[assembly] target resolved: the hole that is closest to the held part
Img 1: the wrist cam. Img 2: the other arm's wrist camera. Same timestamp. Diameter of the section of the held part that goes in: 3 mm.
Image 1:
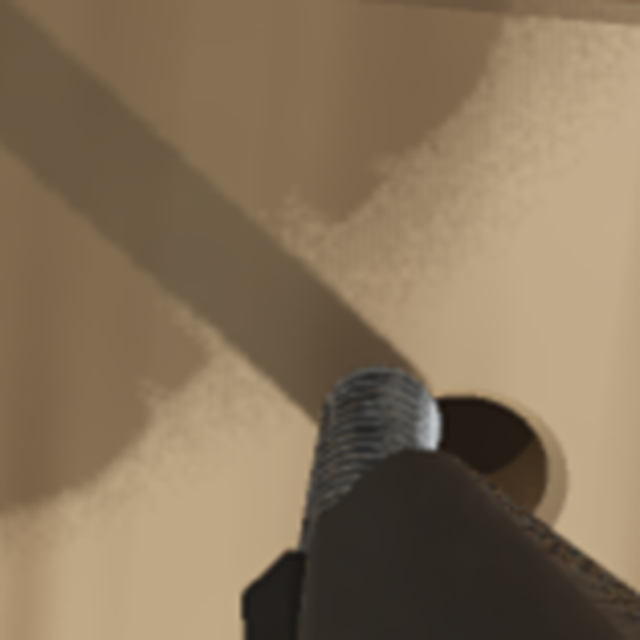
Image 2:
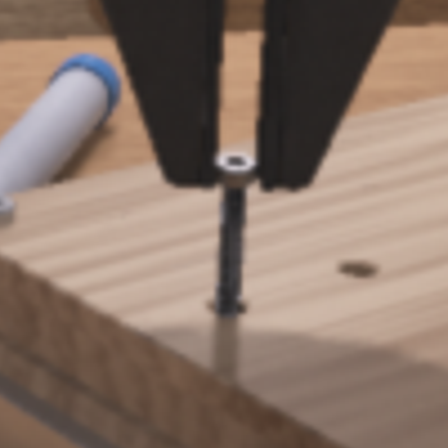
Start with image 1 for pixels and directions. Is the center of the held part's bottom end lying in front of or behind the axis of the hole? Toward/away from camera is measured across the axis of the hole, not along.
In front
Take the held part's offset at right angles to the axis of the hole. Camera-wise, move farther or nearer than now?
Farther
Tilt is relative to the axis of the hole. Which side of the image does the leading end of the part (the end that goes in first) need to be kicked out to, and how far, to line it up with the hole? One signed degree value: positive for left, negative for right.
4°
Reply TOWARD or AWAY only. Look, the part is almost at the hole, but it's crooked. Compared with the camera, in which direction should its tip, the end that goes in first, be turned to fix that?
TOWARD
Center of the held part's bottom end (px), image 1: (380,416)
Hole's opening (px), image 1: (458,483)
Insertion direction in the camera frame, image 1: [0.00, -0.66, 0.75]
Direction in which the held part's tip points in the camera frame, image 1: [0.07, -0.60, 0.80]
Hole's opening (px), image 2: (227,305)
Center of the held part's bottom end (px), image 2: (227,313)
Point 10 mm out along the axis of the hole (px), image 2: (232,223)
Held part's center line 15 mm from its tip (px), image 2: (234,193)
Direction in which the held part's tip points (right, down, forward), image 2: [-0.06, 0.82, 0.56]
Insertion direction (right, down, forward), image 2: [-0.06, 0.88, 0.47]
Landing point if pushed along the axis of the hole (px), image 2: (227,315)
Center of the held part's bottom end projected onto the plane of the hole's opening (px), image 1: (380,410)
